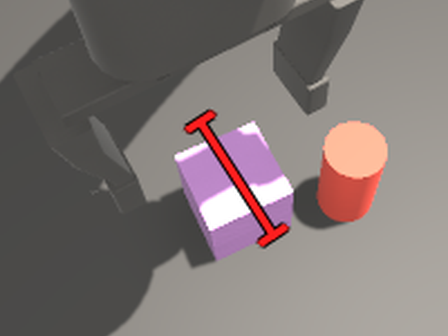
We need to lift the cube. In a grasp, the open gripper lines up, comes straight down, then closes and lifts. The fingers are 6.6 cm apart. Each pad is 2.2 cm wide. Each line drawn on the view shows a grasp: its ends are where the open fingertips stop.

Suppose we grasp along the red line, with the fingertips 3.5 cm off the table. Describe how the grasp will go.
It's held firmly, and lifts cleanly.
